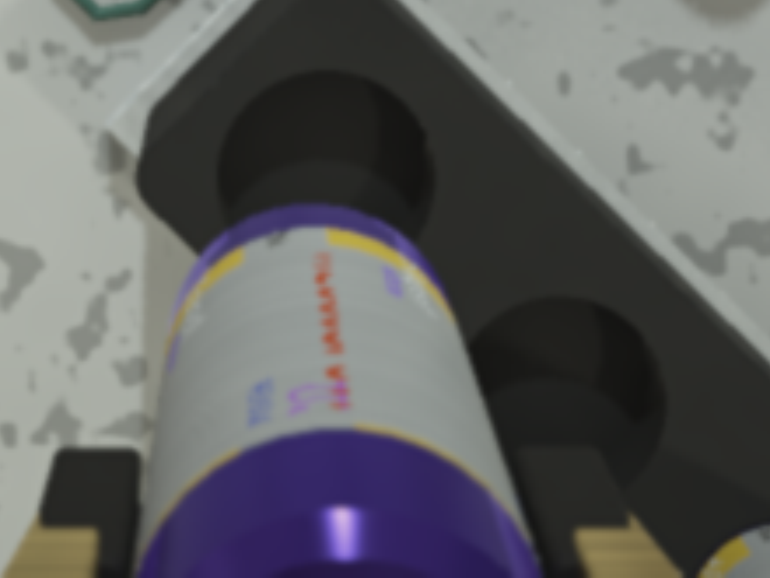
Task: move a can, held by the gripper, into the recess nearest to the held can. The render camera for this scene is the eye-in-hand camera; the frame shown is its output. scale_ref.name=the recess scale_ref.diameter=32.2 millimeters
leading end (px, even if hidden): (310, 340)
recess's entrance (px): (326, 179)
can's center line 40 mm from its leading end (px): (331, 565)
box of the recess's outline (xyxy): [217, 71, 434, 288]
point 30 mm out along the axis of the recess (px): (343, 261)
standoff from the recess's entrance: 52 mm
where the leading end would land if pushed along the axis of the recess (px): (289, 177)
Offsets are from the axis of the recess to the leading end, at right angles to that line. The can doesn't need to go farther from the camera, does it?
Yes, it does.
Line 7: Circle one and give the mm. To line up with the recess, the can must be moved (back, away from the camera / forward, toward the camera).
Back, away from the camera, 1 mm
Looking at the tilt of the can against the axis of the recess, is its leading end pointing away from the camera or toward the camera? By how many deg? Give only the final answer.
away, 1°
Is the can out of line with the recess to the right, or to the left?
left
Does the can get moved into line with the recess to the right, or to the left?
right
